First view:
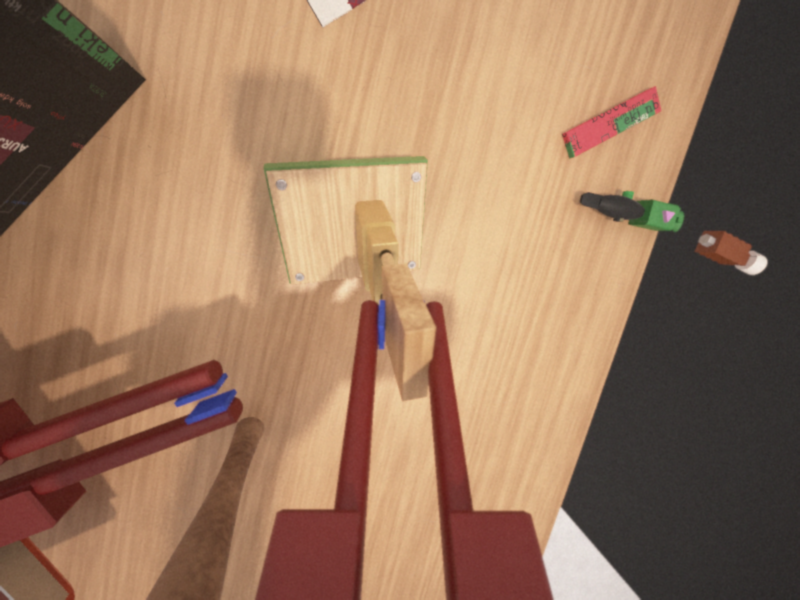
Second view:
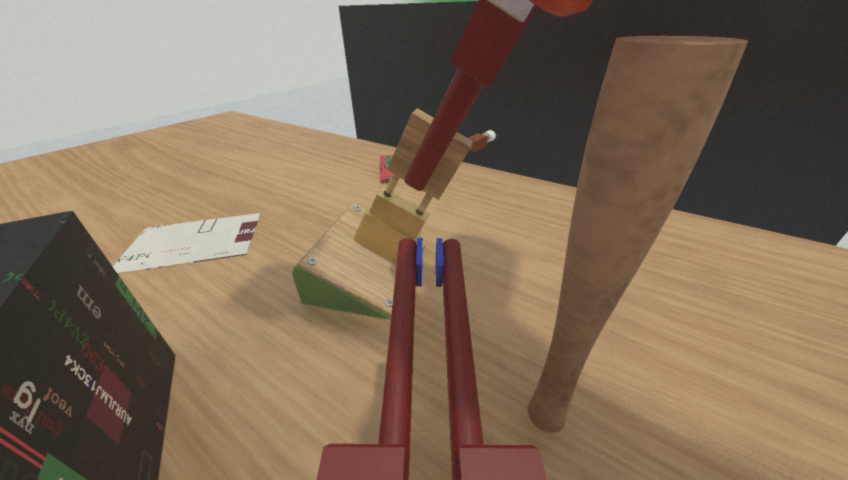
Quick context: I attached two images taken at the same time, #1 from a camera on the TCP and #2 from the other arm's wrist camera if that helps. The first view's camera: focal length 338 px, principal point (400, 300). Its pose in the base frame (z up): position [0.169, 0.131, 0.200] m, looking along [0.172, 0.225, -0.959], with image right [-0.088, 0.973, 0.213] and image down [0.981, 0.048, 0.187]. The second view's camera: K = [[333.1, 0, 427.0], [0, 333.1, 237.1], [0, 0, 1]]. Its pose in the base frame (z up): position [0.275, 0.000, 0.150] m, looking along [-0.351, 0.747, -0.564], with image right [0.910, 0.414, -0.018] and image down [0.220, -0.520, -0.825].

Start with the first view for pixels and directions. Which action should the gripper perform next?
It's lined up and straight, so slide it straight in.
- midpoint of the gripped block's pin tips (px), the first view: (386, 279)
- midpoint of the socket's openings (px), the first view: (385, 277)
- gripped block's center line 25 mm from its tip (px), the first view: (399, 316)
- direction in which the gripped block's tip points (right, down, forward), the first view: [-0.23, -0.61, 0.76]
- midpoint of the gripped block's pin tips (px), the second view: (404, 200)
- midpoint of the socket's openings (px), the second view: (404, 203)
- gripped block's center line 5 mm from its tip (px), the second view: (408, 194)
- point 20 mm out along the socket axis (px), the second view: (417, 177)
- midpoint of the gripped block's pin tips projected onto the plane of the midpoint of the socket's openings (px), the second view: (403, 202)
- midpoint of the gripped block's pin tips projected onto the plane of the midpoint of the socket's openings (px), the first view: (385, 276)
